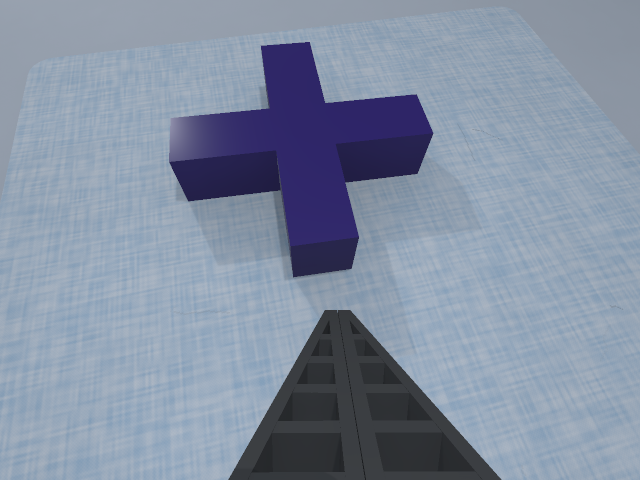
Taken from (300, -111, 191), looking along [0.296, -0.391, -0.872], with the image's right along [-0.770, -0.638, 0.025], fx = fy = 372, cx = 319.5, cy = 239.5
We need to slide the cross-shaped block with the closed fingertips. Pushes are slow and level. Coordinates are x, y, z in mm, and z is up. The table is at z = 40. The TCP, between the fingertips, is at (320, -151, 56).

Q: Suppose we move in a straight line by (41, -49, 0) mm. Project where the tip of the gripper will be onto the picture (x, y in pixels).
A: (334, 180)

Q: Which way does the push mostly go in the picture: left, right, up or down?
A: up

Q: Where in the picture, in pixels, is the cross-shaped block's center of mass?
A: (302, 147)

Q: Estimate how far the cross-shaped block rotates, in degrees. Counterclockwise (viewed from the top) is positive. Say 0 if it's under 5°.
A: 7

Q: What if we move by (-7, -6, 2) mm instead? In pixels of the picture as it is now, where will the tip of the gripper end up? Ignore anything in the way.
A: (362, 313)

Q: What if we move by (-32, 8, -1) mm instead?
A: (395, 393)

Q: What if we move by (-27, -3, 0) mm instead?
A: (402, 359)

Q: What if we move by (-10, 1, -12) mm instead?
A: (353, 342)

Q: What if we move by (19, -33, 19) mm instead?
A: (355, 204)
